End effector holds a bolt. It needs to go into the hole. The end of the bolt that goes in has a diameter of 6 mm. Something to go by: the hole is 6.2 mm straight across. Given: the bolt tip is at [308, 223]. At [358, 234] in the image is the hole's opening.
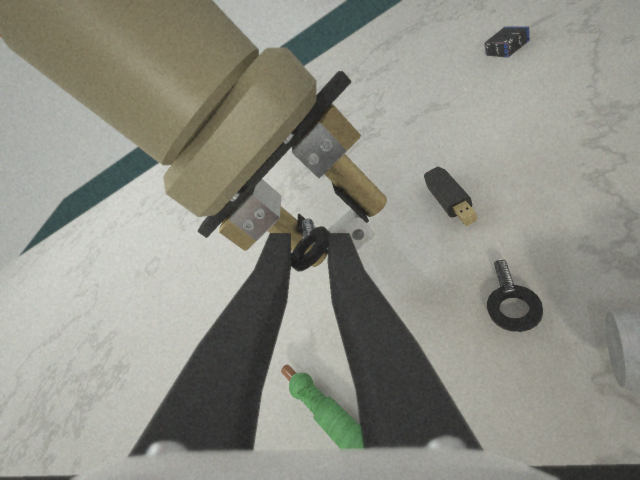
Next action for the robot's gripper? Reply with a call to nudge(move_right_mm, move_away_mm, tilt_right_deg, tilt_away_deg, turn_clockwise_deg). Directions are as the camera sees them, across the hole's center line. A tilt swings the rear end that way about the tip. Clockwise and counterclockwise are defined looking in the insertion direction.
nudge(23.8, 10.5, -2, -1, 0)

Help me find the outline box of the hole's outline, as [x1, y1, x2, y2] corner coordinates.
[352, 229, 364, 240]

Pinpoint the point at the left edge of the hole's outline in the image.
[352, 235]

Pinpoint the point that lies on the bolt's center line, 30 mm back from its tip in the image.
[310, 253]

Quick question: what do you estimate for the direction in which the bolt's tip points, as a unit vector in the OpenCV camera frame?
[-0.06, -0.45, 0.89]

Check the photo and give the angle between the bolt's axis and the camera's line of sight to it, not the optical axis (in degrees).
24°

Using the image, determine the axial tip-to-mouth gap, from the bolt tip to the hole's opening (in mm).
0.2 mm

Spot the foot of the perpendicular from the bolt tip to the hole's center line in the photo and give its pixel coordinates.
[358, 235]

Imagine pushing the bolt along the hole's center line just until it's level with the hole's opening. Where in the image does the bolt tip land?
[308, 223]
